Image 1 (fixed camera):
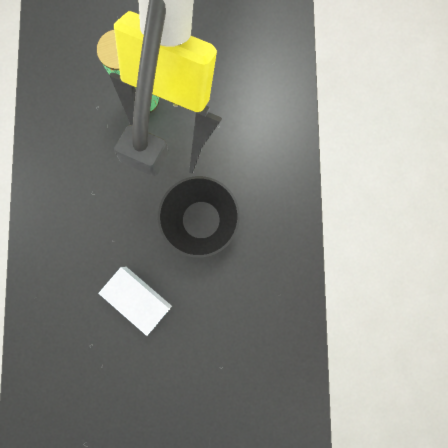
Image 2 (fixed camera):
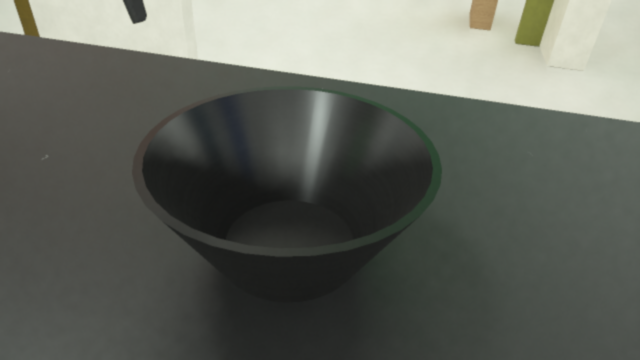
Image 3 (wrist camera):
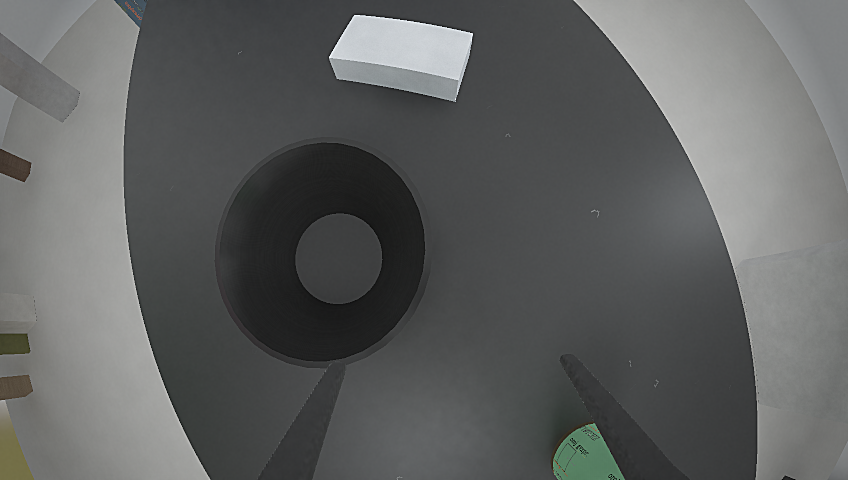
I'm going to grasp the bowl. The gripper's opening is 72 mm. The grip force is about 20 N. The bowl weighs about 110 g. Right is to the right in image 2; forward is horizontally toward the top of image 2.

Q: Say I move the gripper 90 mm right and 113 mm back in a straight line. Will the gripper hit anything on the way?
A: No
